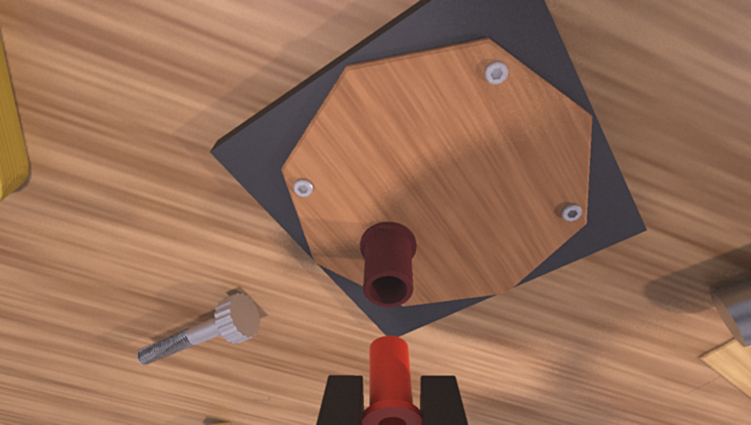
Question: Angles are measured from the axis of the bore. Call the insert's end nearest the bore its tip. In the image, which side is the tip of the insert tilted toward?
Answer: Left

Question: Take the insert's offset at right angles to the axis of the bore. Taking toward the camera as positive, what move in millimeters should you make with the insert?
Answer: 4 mm

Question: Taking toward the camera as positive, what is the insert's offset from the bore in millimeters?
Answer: -4 mm

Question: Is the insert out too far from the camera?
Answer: Yes
